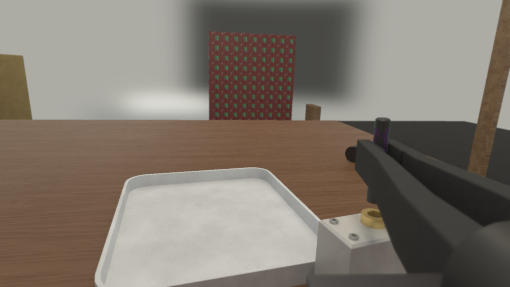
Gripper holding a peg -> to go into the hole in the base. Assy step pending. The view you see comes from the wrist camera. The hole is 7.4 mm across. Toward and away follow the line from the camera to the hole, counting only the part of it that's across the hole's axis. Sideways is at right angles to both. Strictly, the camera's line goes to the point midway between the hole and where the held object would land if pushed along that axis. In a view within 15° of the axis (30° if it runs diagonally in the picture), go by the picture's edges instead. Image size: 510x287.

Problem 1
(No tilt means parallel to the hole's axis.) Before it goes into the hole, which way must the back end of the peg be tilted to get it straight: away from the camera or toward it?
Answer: The back end must be tilted 3° away from the camera.

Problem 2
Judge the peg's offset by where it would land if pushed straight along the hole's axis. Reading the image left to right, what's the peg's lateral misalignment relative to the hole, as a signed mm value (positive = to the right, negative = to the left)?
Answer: -1.6 mm

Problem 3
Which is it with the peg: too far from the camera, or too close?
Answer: Too far from the camera, 3.6 mm.
